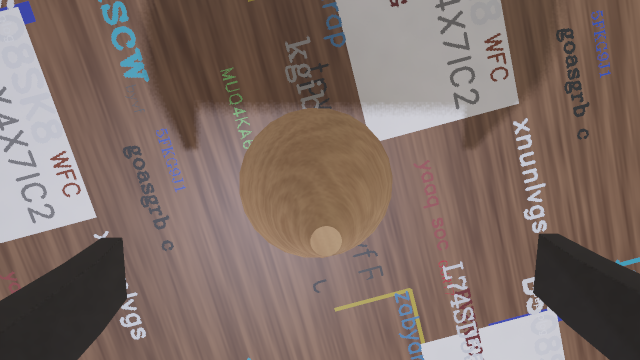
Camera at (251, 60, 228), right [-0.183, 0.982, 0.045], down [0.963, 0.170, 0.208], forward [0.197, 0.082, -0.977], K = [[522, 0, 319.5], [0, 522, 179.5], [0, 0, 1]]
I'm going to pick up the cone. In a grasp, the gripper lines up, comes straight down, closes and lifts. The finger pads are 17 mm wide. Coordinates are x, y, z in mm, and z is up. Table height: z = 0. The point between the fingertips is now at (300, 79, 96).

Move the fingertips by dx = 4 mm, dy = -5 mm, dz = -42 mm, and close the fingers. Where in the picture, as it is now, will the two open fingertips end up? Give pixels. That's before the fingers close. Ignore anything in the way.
(148, 230) and (466, 228)

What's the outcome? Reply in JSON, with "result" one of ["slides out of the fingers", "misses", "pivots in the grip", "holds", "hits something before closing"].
{"result": "holds"}

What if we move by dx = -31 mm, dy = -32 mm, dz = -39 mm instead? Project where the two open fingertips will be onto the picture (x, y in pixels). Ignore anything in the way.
(72, 118) and (414, 118)

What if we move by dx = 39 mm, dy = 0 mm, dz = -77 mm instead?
(173, 286) and (431, 283)
